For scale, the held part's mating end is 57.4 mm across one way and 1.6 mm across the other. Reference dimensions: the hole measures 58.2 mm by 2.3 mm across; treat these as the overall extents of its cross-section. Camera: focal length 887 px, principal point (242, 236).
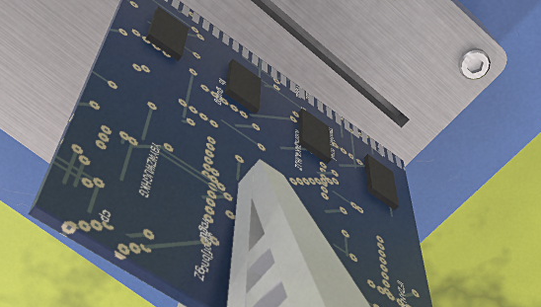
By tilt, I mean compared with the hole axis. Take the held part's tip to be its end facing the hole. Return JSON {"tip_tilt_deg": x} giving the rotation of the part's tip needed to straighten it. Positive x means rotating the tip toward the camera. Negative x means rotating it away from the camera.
{"tip_tilt_deg": -6.4}
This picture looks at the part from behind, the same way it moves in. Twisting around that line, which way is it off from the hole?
Counterclockwise.
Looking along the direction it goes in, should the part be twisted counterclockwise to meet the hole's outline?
No.
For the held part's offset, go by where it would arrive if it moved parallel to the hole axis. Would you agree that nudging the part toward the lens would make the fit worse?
No
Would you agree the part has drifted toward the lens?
No
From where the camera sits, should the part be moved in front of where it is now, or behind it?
in front
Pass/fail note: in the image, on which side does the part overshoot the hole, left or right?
Left
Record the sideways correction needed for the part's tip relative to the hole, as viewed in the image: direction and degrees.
Left, 2.1°
